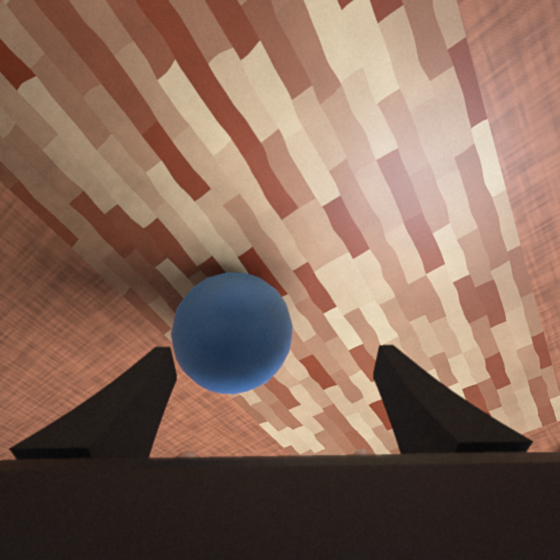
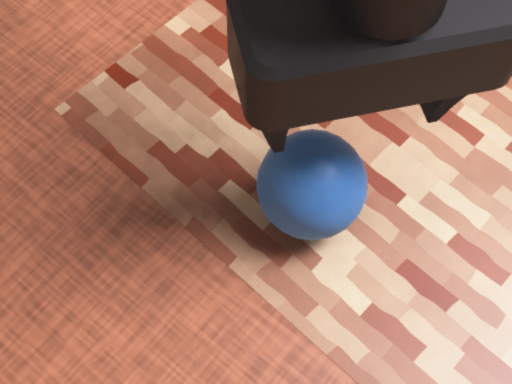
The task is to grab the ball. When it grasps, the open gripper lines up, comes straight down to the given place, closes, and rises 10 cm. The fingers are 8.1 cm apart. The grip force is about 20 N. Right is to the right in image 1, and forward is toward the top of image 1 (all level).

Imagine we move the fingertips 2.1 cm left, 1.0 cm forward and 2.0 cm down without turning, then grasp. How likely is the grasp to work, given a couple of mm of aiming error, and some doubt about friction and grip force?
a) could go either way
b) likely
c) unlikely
c

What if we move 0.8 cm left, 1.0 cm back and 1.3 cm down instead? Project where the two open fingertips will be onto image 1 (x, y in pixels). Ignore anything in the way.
(170, 357) and (344, 356)

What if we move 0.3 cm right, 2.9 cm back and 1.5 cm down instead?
(201, 385) and (363, 384)
